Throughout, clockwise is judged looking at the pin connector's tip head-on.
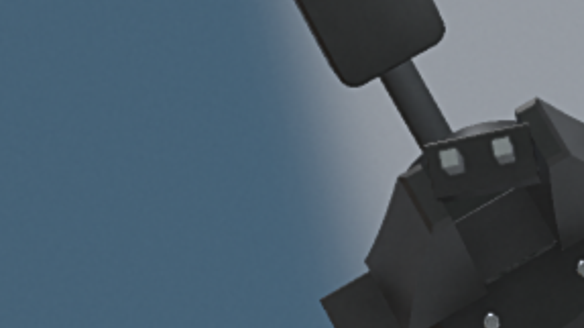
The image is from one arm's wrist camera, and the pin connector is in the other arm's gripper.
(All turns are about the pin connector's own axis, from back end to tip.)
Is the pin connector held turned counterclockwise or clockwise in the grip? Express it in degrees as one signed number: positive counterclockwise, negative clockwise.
-19
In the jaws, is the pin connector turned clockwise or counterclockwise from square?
clockwise
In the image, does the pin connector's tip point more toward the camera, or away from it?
toward
